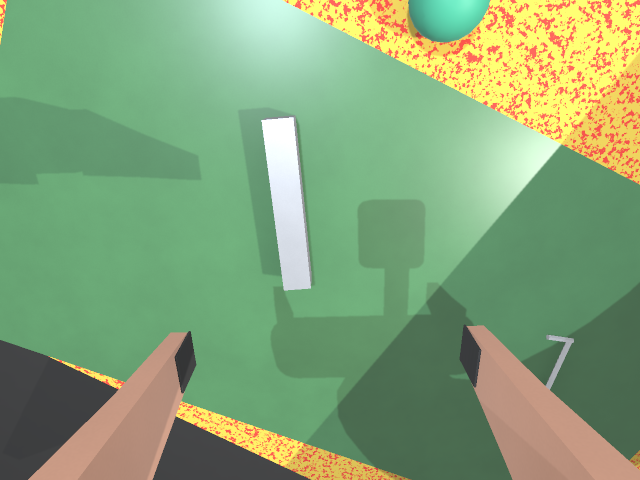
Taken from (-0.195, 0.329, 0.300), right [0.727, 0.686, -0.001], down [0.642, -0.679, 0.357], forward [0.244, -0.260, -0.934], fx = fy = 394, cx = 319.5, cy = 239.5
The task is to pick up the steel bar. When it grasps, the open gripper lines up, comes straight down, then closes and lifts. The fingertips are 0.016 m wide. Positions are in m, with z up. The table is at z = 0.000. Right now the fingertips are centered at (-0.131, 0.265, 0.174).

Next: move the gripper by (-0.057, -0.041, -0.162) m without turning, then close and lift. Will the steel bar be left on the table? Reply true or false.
true
